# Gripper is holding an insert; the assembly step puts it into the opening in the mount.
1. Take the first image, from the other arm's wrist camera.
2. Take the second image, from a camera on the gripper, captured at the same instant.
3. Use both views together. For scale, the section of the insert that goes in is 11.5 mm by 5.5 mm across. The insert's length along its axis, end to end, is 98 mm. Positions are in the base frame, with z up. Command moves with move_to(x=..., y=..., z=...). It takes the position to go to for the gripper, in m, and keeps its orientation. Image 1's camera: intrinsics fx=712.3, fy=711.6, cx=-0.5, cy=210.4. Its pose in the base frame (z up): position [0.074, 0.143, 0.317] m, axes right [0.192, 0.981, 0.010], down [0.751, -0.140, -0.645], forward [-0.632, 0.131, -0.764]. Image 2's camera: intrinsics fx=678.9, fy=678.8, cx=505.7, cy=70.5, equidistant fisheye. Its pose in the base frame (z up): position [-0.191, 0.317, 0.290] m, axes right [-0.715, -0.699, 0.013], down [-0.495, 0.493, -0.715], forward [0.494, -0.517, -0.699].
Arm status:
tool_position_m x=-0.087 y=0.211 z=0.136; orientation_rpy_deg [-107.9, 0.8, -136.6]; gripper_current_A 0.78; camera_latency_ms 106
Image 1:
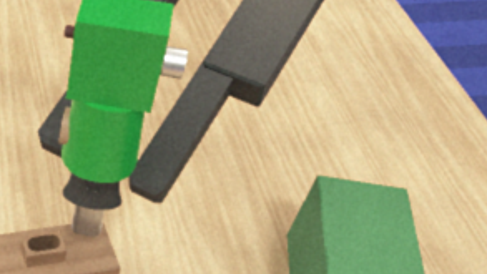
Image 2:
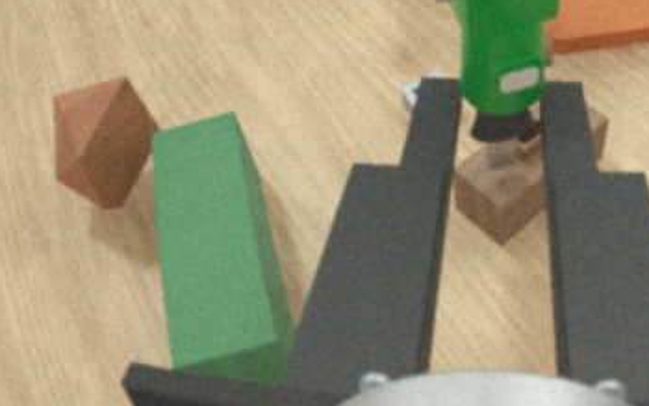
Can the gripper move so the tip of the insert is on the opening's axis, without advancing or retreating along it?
move_to(x=-0.084, y=0.194, z=0.136)

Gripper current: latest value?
0.78 A
